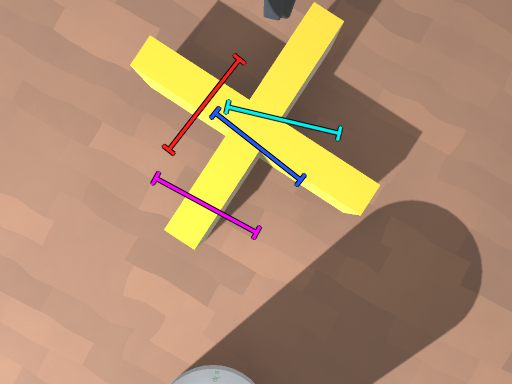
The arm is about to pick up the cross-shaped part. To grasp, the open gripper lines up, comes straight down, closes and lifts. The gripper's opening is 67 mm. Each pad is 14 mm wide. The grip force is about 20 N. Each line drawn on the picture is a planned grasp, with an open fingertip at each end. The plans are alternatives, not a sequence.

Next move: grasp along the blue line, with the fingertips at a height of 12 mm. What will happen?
A finger hits the cross-shaped part on the way in.

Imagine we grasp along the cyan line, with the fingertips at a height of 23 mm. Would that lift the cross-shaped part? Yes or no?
No
